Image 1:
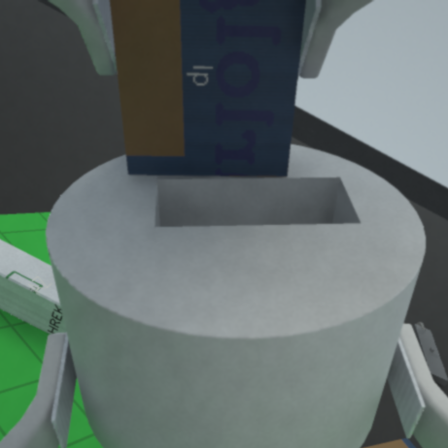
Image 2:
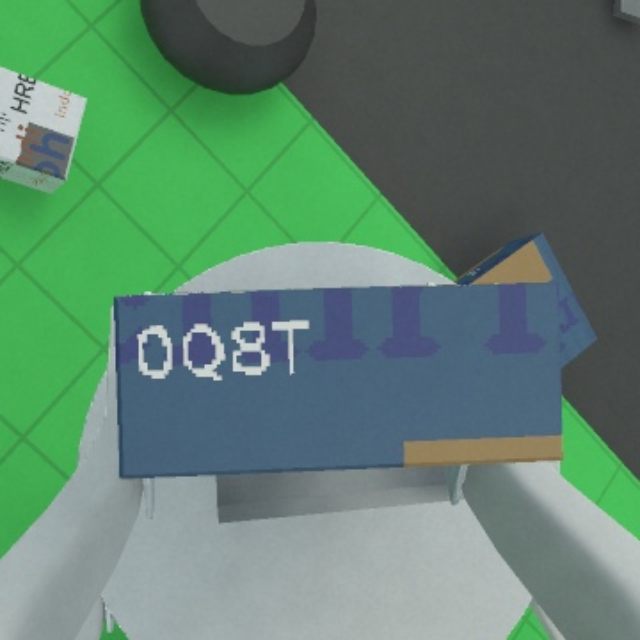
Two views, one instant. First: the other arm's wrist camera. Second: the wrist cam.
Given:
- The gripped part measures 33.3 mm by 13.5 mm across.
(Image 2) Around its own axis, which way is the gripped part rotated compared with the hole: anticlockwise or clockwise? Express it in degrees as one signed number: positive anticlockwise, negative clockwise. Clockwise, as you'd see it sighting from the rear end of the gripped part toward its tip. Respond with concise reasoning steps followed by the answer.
Across its tip, its midline runs from (277, 289) to (280, 383)
Matched to the hole, that would run from (275, 289) to (283, 382)
So it's rolled about 3° clockwise
Answer: -3
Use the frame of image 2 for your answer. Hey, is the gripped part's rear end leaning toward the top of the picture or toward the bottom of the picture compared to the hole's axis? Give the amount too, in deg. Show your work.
Tip at (279, 336)
50 mm back along its center line: (312, 359)
If it were straight, that would be at (310, 344)
The difference has a component of 14.4 px toward the bottom of the picture
At about 10.36 px/mm, that's 14.4 / 10.36 = 1.4 mm
Its rear end leans asin(1.4 / 50) = 2° that way, so its tip points toward the top of the picture
Answer: down, 2°
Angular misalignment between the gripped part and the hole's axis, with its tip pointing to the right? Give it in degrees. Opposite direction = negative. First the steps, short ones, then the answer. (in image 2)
Tip at (279, 336)
50 mm back along its center line: (312, 359)
If it were straight, that would be at (310, 344)
The difference has a component of 1.6 px to the right
At about 10.32 px/mm, that's 1.6 / 10.32 = 0.2 mm
Its rear end leans asin(0.2 / 50) = 0° that way
Answer: 0
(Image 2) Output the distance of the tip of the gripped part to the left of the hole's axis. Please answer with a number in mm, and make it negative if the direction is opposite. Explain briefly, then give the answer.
Tip at (279, 336), hole at (346, 446)
Gap along the axis ≈ 0.4 mm
Pushed straight in, it lands at (279, 336)
Its miss has a component of 66.9 px to the left
Scale that way ≈ 6.88 px/mm
Offset = 66.9 / 6.88 = 9.7 mm
Answer: 9.7
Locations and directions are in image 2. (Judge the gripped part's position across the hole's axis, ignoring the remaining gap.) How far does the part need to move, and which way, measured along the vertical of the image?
15.9 mm toward the bottom
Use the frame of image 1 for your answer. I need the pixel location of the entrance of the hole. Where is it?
(253, 200)
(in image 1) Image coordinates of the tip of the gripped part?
(208, 161)
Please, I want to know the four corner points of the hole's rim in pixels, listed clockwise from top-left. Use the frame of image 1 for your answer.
(156, 179), (340, 177), (361, 223), (154, 227)
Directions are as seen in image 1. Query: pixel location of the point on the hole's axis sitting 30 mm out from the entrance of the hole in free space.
(263, 32)
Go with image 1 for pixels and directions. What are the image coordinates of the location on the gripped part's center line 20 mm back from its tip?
(208, 64)
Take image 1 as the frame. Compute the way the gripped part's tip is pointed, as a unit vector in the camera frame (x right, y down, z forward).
[-0.02, 0.71, 0.71]
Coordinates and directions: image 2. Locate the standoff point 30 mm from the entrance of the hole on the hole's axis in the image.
(378, 477)
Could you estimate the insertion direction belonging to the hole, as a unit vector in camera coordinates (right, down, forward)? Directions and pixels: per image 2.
[-0.06, 0.01, 1.00]
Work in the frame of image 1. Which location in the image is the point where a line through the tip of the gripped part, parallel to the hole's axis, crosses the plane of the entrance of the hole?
(208, 163)
